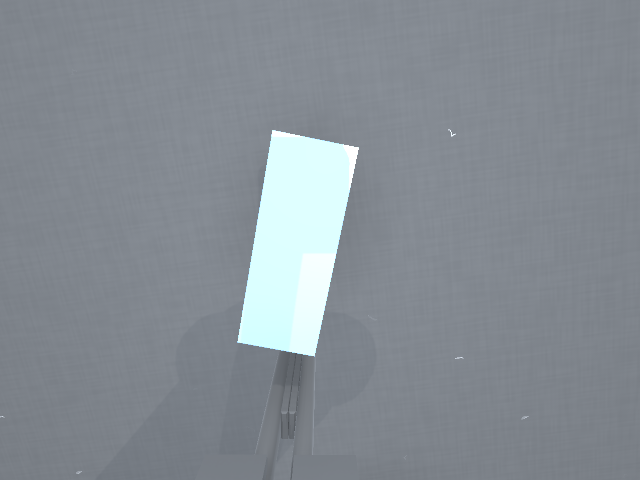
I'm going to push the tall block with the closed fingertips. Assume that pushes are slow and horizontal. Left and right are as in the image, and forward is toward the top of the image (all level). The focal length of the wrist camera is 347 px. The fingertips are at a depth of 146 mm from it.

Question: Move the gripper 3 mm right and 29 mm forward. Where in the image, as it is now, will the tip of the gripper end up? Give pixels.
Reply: [302, 295]

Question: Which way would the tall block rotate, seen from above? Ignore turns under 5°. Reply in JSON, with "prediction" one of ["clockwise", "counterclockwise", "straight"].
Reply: {"prediction": "straight"}

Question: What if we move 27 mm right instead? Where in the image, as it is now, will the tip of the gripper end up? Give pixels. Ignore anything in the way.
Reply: [361, 360]

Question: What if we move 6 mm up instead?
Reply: [295, 368]

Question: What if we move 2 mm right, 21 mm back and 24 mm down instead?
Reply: [303, 372]

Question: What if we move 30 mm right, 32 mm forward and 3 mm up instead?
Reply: [371, 289]

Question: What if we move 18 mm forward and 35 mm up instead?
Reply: [288, 365]

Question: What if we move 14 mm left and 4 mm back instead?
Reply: [263, 368]
